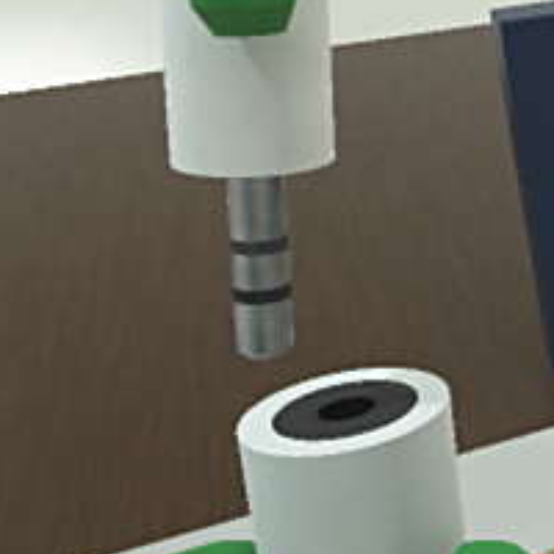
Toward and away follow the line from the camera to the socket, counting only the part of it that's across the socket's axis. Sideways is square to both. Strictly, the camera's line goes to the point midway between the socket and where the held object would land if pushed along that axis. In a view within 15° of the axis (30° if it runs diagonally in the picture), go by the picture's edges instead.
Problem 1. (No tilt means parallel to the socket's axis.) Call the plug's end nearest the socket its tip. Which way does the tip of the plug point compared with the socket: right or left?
Left

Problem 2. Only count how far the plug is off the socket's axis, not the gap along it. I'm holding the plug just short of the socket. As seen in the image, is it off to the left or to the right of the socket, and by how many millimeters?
To the left, 4.6 mm

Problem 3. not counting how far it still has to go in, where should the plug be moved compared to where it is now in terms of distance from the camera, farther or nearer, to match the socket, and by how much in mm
farther, 2.3 mm
